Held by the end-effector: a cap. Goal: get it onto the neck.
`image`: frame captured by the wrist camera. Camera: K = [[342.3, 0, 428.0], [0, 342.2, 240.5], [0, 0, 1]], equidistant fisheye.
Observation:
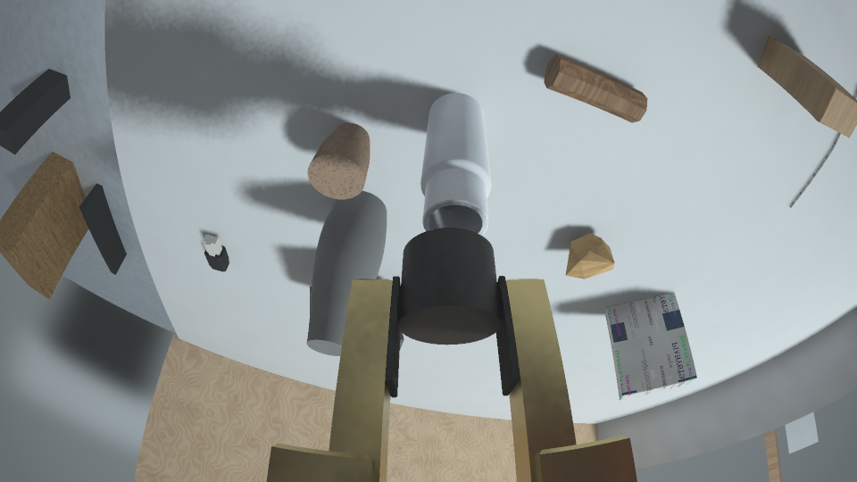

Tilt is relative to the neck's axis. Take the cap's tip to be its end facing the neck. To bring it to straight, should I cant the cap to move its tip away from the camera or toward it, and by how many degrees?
Tip away from the camera, 2°

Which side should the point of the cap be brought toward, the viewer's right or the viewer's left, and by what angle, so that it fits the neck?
The viewer's right, 3°

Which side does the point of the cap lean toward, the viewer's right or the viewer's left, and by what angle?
The viewer's left, 3°

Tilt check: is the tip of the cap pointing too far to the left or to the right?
left

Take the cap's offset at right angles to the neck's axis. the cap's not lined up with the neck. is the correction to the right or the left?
to the right

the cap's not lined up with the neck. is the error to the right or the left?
to the left

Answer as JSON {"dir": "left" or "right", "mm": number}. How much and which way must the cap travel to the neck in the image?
{"dir": "right", "mm": 2}
